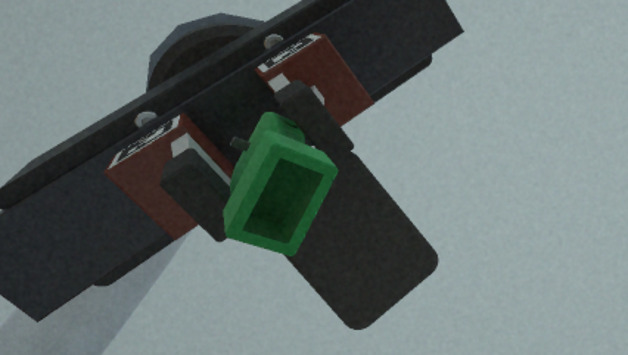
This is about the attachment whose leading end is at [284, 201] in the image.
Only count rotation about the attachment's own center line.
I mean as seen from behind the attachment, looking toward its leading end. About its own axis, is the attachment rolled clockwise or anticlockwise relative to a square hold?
Clockwise
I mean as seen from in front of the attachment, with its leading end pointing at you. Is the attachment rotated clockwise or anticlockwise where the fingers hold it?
Anticlockwise
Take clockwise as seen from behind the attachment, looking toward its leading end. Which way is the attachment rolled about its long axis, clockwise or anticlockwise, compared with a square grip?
Clockwise
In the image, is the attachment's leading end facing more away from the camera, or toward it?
Toward
